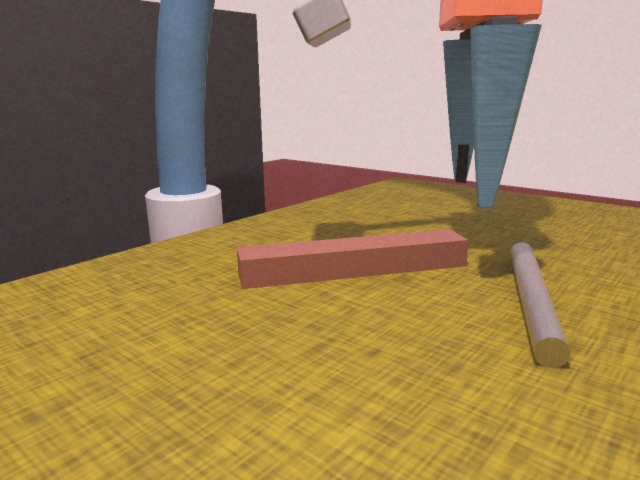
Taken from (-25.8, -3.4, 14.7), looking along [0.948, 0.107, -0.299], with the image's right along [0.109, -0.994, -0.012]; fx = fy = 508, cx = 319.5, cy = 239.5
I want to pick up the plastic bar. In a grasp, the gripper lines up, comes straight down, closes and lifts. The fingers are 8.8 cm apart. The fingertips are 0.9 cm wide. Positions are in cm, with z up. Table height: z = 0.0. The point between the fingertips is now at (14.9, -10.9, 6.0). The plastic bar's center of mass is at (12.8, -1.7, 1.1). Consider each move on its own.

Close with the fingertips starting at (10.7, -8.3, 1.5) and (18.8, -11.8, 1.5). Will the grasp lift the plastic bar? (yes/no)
no

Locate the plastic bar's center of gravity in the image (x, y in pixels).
(354, 256)

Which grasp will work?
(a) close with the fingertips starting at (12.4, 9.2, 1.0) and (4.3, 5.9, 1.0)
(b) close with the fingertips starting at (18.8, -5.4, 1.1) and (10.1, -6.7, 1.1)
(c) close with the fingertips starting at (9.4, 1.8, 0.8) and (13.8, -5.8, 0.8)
(b)

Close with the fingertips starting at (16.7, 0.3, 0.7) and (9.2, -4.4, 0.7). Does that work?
Yes.

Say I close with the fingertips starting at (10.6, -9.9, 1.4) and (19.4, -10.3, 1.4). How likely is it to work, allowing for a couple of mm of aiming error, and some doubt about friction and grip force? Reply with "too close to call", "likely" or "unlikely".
too close to call
